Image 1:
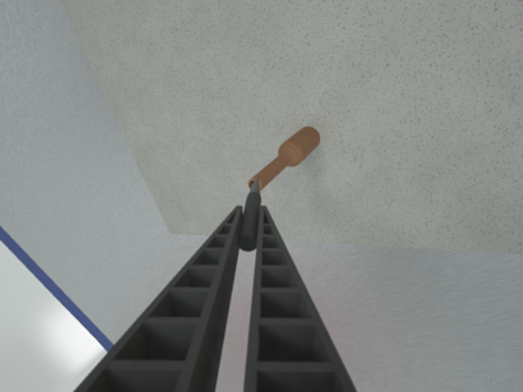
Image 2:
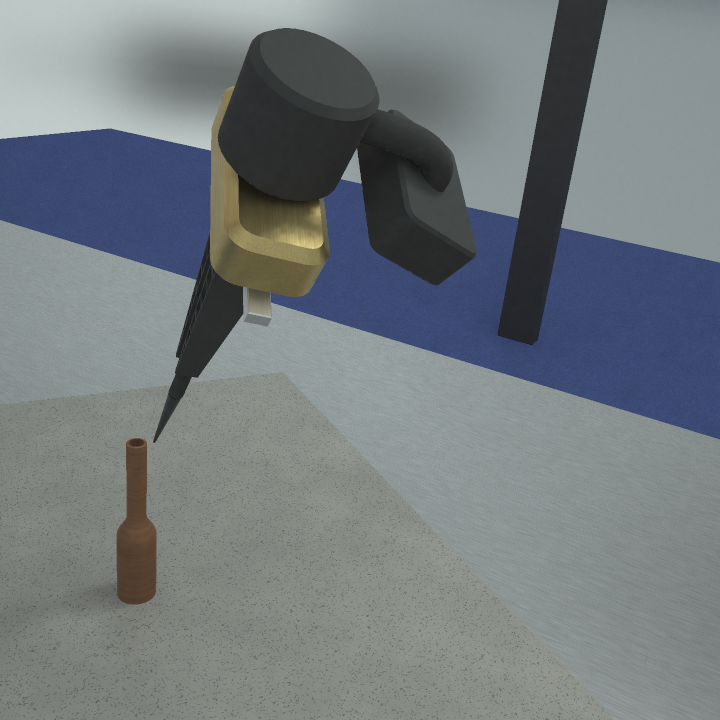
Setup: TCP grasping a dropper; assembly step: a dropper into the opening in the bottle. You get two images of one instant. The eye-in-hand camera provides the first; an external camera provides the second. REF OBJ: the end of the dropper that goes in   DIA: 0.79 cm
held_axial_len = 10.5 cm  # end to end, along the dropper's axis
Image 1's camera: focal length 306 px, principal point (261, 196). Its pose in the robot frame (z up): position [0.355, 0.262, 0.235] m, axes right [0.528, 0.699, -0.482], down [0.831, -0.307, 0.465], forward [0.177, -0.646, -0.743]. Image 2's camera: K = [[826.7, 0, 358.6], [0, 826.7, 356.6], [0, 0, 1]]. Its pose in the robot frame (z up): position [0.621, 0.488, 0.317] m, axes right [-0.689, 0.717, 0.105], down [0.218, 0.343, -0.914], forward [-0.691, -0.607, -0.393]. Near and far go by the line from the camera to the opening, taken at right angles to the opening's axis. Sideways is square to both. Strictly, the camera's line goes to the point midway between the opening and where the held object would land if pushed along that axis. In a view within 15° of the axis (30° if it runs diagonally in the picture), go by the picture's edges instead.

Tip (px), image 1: (257, 176)
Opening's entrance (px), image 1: (254, 186)
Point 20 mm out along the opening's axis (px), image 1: (239, 198)
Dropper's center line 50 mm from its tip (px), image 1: (254, 198)
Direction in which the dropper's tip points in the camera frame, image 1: [0.02, -0.30, 0.95]
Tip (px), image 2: (154, 441)
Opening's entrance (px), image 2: (136, 442)
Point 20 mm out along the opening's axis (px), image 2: (136, 412)
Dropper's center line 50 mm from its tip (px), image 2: (175, 393)
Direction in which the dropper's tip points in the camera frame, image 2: [-0.41, 0.59, 0.69]
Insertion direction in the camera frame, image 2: [-0.10, 0.91, 0.39]
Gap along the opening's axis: 3.1 mm
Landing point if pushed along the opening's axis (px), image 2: (154, 446)
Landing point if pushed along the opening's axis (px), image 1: (259, 174)
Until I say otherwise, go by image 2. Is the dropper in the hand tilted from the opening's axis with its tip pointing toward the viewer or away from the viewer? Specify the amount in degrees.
Away, 28 degrees
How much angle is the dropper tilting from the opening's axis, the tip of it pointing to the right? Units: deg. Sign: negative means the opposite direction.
-13
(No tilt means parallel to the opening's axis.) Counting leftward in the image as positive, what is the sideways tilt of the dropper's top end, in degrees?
-13°
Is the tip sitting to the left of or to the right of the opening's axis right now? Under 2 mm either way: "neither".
Right
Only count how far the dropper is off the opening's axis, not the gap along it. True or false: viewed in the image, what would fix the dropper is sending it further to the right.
False
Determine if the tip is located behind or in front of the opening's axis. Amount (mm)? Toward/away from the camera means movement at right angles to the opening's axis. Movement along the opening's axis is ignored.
In front, 5.0 mm
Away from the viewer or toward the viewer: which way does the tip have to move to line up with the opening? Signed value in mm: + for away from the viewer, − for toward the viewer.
5.0
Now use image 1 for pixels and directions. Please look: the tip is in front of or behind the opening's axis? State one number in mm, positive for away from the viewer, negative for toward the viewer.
-10.6
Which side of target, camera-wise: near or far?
Near.
